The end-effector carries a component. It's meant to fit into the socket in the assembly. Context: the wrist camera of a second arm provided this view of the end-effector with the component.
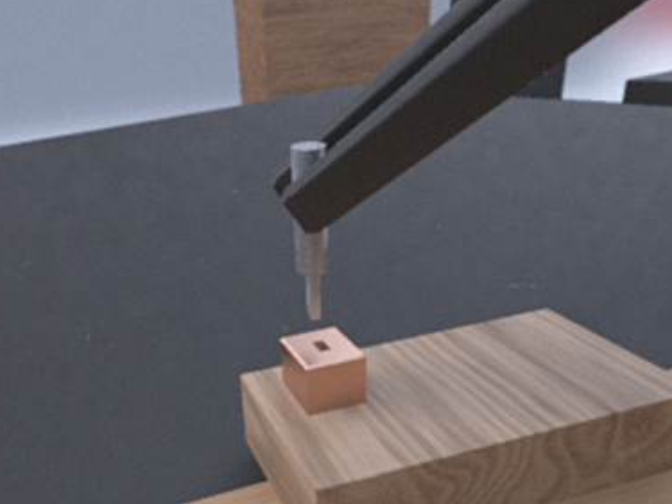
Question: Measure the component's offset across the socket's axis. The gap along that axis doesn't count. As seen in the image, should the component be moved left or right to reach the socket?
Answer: Right

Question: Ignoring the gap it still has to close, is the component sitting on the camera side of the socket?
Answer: No

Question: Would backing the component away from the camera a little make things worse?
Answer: Yes

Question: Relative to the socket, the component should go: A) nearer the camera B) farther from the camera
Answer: A
